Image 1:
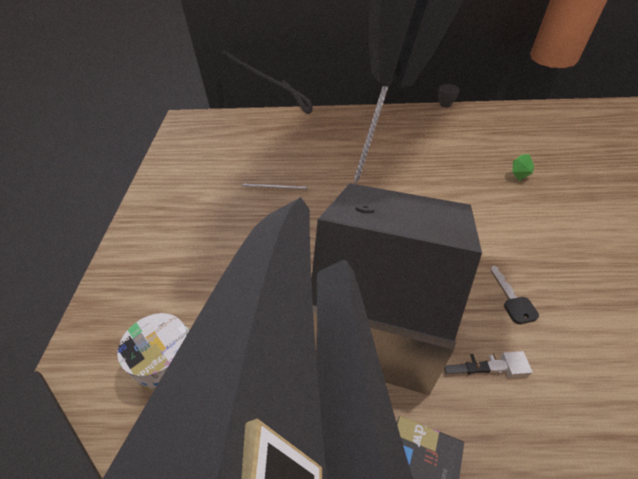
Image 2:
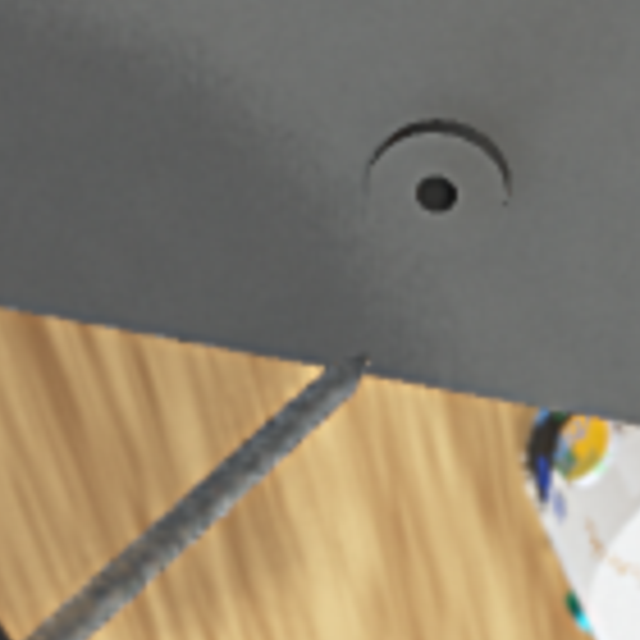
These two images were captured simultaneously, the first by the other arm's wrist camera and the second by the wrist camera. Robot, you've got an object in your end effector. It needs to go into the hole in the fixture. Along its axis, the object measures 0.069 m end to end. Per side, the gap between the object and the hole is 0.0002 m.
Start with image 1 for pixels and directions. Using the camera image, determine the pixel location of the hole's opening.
[365, 207]
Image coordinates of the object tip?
[354, 185]
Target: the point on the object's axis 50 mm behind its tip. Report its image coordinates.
[383, 94]
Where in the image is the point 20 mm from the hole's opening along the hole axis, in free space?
[371, 171]
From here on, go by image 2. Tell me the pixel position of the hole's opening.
[436, 194]
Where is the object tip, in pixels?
[367, 356]
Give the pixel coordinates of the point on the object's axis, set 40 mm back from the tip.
[90, 608]
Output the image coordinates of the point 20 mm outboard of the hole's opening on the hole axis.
[391, 348]
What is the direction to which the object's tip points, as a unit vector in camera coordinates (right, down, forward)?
[0.55, -0.50, 0.66]
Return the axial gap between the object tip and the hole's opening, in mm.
11 mm
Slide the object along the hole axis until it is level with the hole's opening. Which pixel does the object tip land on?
[390, 277]
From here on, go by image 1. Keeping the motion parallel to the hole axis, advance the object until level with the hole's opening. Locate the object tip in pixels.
[352, 203]
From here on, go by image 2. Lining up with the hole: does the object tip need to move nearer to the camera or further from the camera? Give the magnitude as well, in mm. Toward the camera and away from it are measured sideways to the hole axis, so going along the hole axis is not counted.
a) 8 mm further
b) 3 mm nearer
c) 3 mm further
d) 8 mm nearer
d
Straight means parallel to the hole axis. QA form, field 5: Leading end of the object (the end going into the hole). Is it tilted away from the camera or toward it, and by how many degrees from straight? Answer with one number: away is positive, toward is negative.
5.1°
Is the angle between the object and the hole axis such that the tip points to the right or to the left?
Right
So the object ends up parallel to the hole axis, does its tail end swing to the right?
Yes
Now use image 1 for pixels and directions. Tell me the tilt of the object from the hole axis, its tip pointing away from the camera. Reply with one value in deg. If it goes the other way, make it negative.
-16.4
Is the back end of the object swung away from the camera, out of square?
Yes
